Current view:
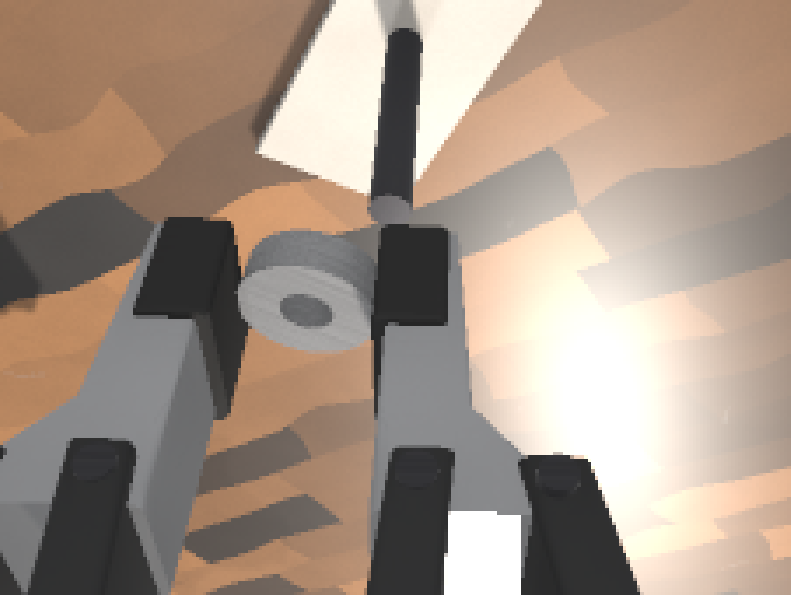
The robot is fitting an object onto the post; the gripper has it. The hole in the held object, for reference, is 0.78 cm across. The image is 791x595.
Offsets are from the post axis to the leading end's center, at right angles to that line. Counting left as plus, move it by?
-9.6 mm
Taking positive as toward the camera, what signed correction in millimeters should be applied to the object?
+4.7 mm
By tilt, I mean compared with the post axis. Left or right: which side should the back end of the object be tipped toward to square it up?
Right
